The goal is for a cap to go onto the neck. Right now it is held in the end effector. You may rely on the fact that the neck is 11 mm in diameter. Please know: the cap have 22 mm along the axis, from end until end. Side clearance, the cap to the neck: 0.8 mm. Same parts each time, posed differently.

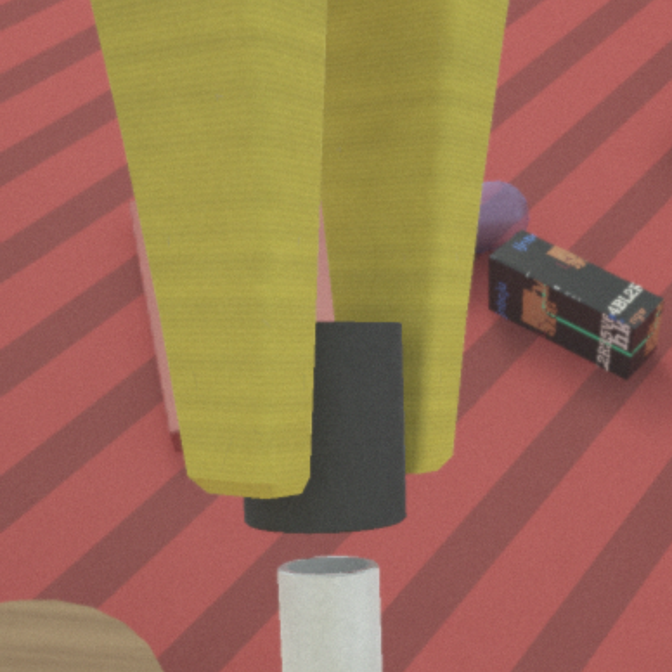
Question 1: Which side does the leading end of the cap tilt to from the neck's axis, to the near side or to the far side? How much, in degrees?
0°

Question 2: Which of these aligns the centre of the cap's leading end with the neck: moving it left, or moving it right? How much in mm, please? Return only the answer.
0 mm

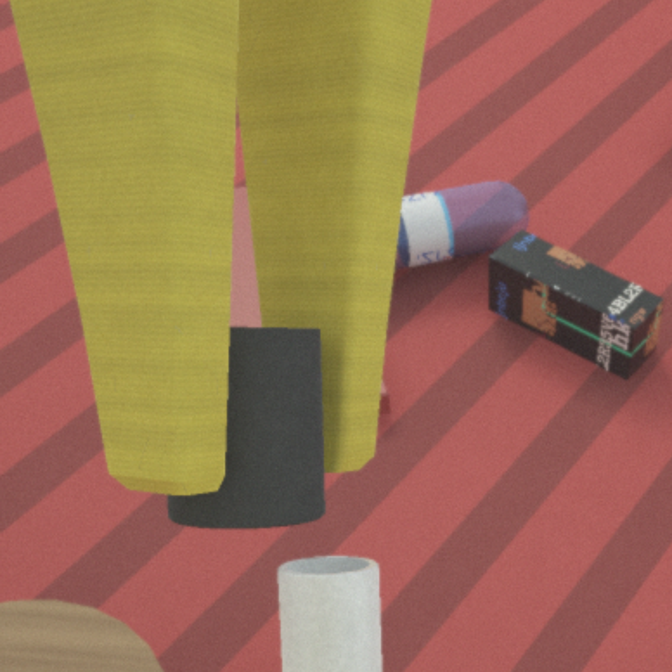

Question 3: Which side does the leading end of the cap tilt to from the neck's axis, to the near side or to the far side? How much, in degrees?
0°

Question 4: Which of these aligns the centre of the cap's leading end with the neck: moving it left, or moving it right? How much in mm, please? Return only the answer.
9 mm right

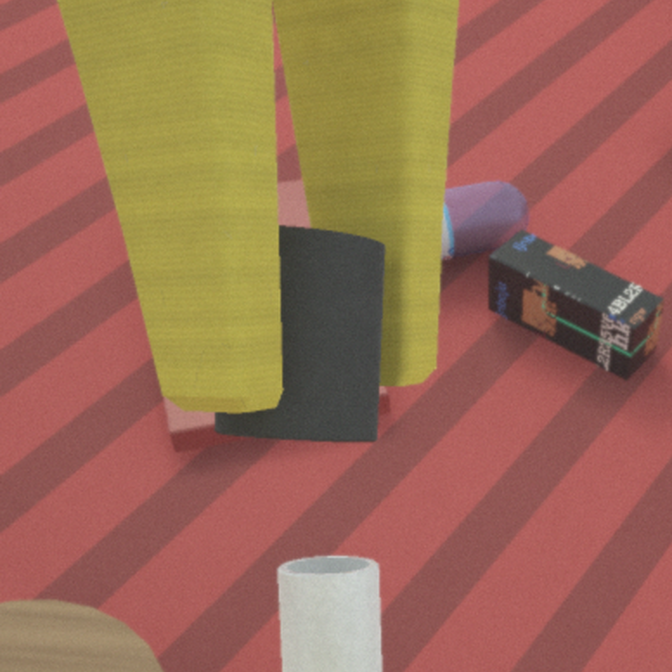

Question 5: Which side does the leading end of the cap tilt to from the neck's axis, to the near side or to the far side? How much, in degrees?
3° to the near side

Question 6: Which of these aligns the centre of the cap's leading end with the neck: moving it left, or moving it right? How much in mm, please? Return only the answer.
3 mm right

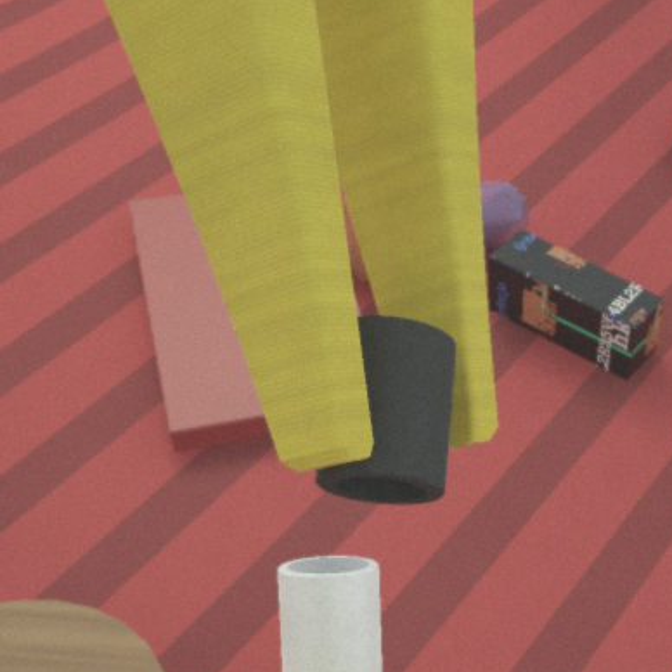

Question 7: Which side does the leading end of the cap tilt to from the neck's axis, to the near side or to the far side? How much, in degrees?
22° to the near side

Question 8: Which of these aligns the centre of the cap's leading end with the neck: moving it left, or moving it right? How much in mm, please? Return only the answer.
7 mm left

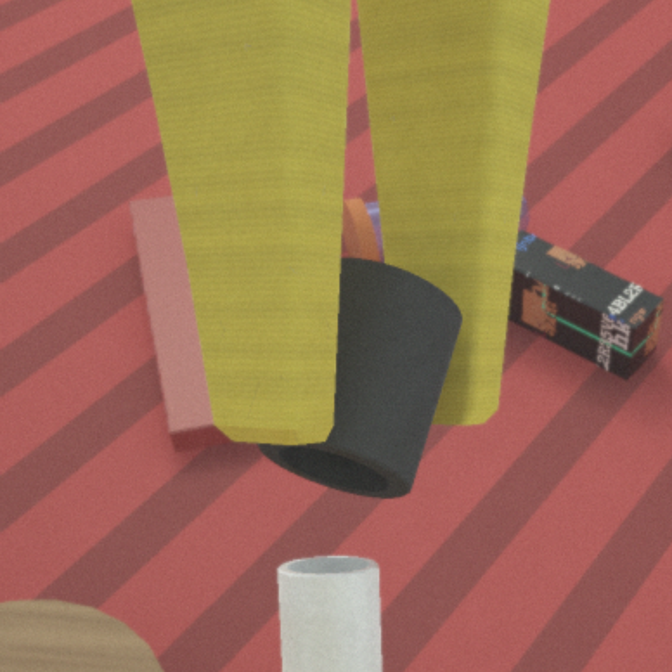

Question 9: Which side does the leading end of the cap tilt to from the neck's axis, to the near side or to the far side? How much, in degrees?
23° to the near side

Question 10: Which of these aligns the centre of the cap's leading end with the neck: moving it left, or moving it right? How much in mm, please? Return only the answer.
1 mm left

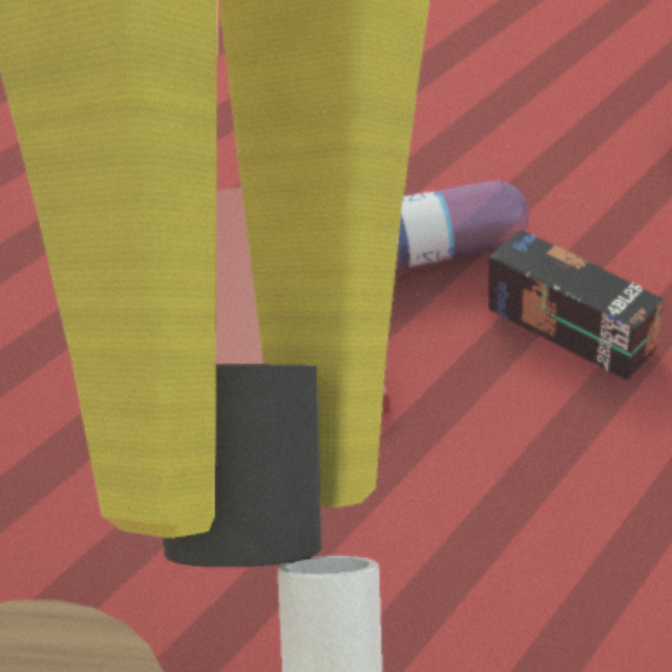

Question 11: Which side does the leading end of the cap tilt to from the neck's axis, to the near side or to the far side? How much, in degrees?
1° to the near side

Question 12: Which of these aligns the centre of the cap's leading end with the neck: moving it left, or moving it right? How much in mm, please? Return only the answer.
9 mm right

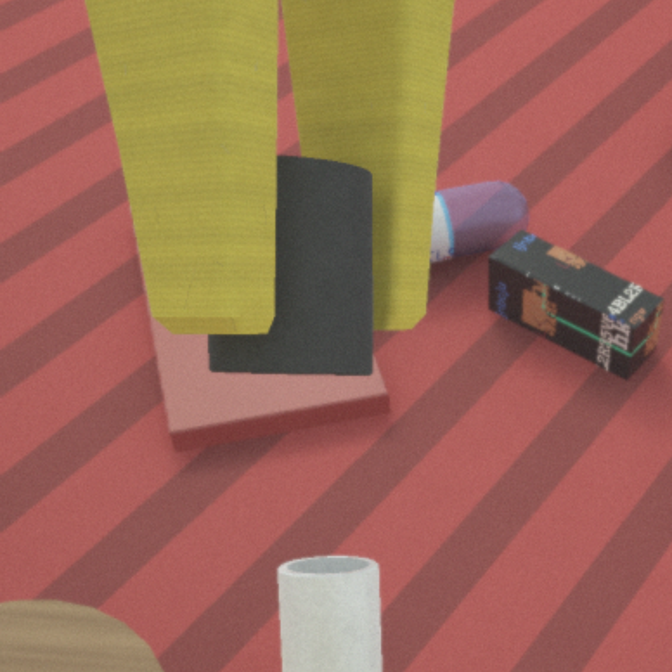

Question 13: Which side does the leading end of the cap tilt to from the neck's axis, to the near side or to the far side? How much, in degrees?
1° to the near side

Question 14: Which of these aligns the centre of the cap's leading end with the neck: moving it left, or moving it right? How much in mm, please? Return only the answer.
3 mm right

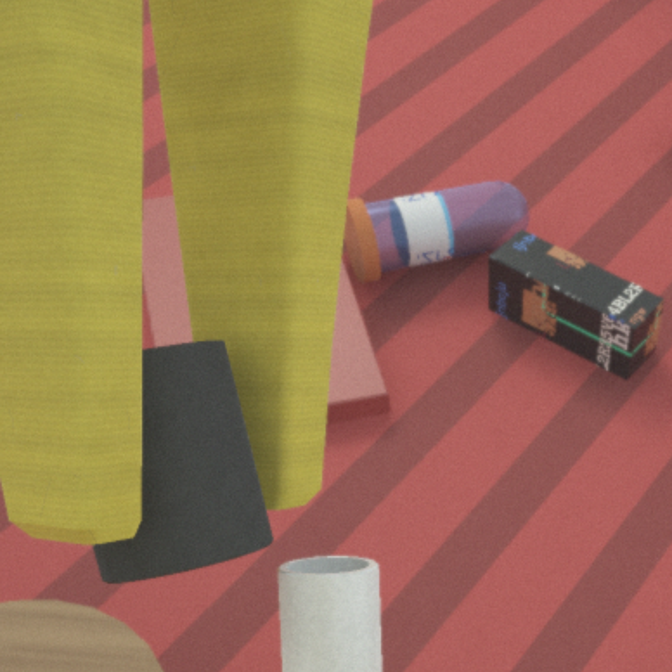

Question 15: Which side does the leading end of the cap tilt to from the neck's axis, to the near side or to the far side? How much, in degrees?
4° to the near side

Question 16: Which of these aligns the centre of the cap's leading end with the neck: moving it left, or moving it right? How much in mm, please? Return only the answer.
14 mm right
